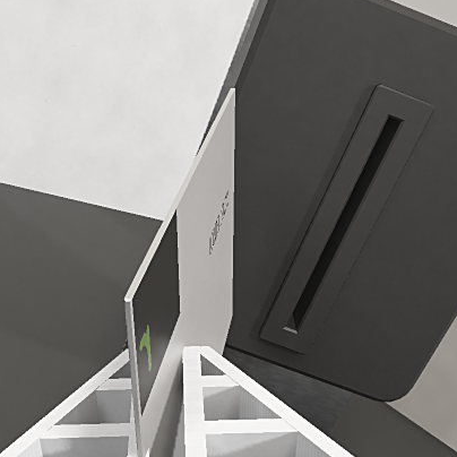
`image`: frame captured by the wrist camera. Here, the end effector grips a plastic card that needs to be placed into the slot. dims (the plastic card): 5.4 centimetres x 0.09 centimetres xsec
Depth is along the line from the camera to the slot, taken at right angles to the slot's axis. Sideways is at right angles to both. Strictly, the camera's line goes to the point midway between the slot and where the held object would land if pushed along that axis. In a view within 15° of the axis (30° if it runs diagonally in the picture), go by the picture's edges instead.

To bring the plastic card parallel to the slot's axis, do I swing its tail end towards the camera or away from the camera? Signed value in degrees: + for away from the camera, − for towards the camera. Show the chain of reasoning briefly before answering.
Tip at (231, 212)
50 mm back along its center line: (191, 331)
If it were straight, that would be at (235, 293)
The difference has a component of 26.2 px away from the camera
At about 5.6 px/mm, that's 26.2 / 5.6 = 4.7 mm
Its tail end leans asin(4.7 / 50) = 5° that way, so its tip points towards the camera
So: -5
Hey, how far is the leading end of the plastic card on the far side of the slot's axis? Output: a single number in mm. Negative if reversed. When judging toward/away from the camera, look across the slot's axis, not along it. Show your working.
Tip at (231, 212), slot at (339, 232)
Gap along the axis ≈ 15.1 mm
Pushed straight in, it lands at (230, 196)
Its miss has a component of 68.9 px towards the camera
Scale that way ≈ 3.97 px/mm
Offset = 68.9 / 3.97 = 17.4 mm
So: -17.4
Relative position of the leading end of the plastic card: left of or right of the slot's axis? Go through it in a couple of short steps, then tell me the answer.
Tip at (231, 212), slot at (339, 232)
Gap along the axis ≈ 15.1 mm
Pushed straight in, it lands at (230, 196)
Its miss has a component of 93.7 px left
Scale that way ≈ 4.22 px/mm
Offset = 93.7 / 4.22 = 22.2 mm
So: left
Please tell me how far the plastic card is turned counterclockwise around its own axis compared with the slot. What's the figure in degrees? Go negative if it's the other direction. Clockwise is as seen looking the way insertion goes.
21
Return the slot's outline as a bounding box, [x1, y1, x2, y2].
[285, 117, 401, 331]
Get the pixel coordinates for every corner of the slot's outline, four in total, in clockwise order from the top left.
(389, 117), (401, 122), (296, 331), (285, 327)
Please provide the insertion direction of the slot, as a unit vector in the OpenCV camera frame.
[0.10, -0.45, 0.89]
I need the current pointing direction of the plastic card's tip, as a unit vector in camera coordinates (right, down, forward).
[0.23, -0.57, 0.79]
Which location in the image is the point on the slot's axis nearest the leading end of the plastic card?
(349, 251)
